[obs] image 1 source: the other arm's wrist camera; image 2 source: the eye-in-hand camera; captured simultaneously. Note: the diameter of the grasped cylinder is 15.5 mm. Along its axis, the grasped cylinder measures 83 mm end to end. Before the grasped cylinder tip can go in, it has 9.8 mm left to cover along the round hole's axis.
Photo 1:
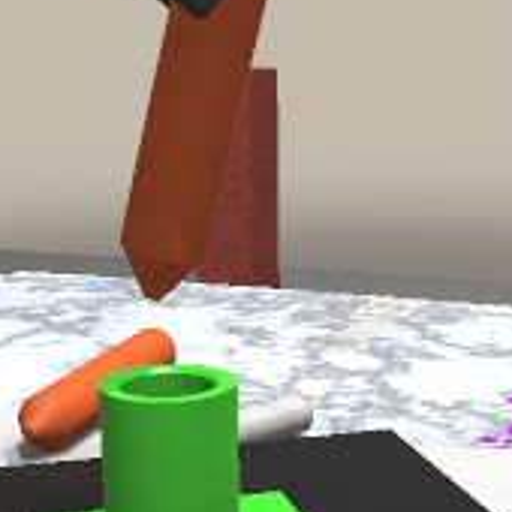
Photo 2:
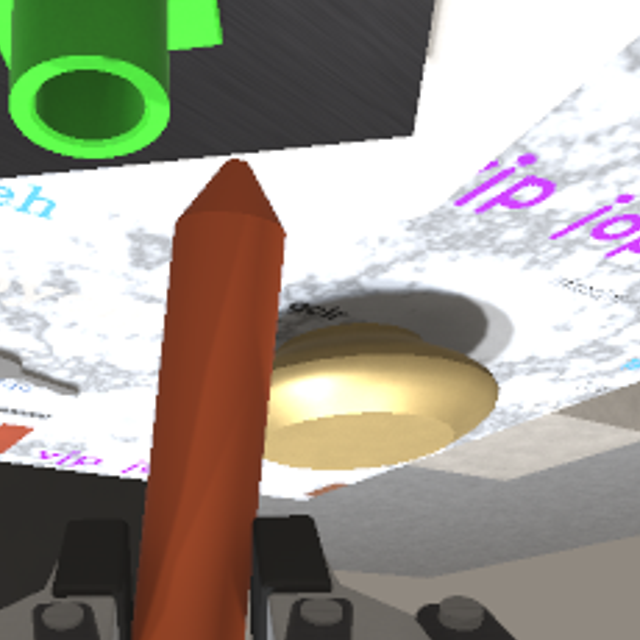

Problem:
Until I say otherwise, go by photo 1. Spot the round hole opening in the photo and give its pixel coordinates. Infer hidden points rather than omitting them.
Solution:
[167, 382]
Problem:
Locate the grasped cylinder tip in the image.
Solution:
[152, 297]
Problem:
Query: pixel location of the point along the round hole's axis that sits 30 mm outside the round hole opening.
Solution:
[161, 198]
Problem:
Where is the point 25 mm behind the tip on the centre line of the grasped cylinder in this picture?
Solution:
[182, 161]
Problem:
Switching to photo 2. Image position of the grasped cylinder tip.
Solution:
[237, 163]
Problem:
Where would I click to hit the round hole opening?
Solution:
[90, 110]
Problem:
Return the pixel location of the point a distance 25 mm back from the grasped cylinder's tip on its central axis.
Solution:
[218, 343]
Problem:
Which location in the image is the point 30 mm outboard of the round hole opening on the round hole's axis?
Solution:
[88, 305]
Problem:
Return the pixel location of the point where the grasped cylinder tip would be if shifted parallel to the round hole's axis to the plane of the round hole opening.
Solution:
[234, 102]
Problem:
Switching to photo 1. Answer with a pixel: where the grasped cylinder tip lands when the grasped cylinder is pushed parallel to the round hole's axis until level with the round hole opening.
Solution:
[154, 350]
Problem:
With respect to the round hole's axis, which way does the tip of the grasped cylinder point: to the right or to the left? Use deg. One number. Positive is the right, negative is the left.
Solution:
-13
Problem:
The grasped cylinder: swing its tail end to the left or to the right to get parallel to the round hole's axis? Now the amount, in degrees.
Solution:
left, 13°
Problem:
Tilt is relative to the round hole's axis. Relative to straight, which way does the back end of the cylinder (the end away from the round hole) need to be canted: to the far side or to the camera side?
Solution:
Far side
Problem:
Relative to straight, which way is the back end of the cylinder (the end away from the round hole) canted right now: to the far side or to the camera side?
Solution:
Camera side
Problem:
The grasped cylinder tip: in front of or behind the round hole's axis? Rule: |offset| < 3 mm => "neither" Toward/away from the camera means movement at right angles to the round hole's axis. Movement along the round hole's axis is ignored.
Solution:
behind
